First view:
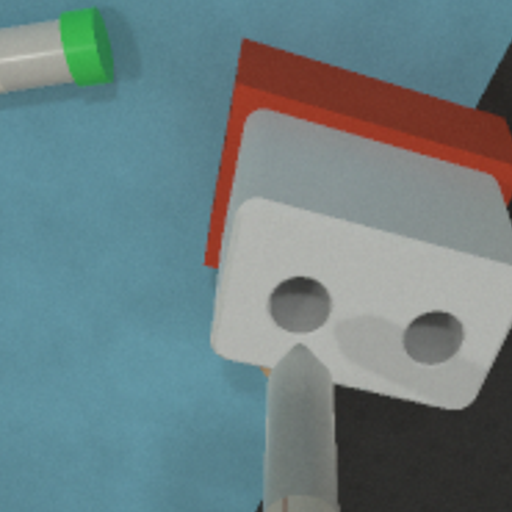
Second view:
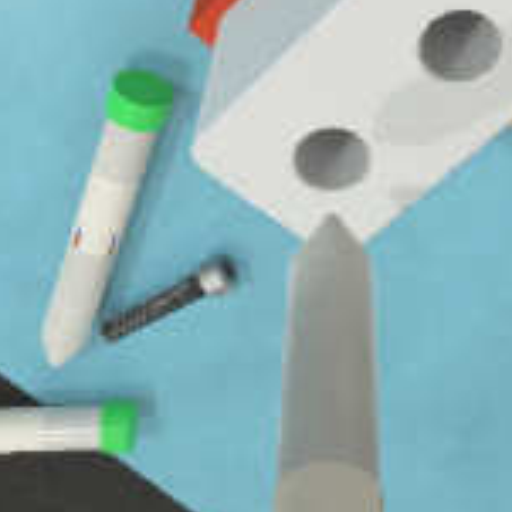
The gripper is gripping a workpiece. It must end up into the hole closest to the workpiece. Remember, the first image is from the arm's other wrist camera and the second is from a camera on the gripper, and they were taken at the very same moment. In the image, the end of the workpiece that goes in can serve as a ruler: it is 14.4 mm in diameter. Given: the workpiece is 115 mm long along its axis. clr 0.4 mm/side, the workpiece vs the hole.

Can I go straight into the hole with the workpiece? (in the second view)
Yes. It's lined up and straight, so guide it straight in.
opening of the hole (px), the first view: (300,307)
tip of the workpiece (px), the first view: (300,350)
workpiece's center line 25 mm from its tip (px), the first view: (300,417)
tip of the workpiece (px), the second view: (332,221)
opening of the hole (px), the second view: (333,161)
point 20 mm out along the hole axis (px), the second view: (332,228)
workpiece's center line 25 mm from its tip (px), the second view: (330,322)
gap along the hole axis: 18 mm
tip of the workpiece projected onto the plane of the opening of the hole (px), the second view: (333,162)
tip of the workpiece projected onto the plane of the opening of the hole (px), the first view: (299,308)

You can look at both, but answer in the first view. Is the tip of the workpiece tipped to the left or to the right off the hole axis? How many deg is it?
0°
